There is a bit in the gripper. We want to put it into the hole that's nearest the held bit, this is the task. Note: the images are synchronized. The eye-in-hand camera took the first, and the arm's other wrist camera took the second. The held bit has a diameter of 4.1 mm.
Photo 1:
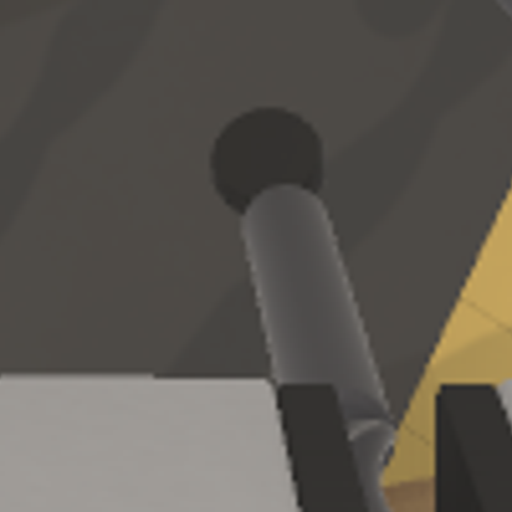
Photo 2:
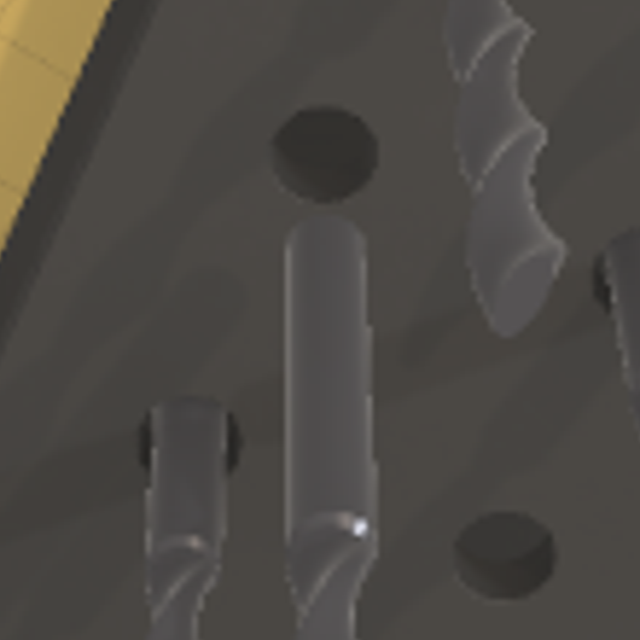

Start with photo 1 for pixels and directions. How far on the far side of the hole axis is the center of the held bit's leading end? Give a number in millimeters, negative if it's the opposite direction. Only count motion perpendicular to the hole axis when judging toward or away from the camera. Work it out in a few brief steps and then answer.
Photo 1: leading end at (285, 223), hole at (269, 165)
Photo 2: leading end at (325, 245), hole at (323, 156)
Let g be the gap along the axis, d the offset away from photo 1's camera, and s the offset to the right in photo 1
s ≈ 0.0 mm
In photo 1 it looks 2.9 mm out along the axis: 0.29 g + 0.96 d = 2.9
In photo 2 it looks 4.6 mm out along the axis: 0.47 g - 0.86 d + 0.22 s = 4.6
Solving: g = 9.9 mm, d = 0.0 mm
So: 0.0
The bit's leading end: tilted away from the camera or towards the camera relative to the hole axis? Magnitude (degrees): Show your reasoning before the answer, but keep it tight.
Leading end at (285, 223)
20 mm back along its center line: (325, 373)
If it were straight, that would be at (324, 372)
The difference has a component of 0.6 px away from the camera
At about 23.5 px/mm, that's 0.6 / 23.5 = 0.0 mm
Its rear end leans asin(0.0 / 20) = 0° that way
So: 0°
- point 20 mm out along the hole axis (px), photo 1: (303, 293)
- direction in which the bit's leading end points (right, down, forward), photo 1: [0.01, -0.11, 0.99]
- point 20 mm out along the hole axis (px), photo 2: (327, 348)
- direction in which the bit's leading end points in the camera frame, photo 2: [-0.02, -0.28, 0.96]
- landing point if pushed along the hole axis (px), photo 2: (323, 156)
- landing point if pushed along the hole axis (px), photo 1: (269, 165)
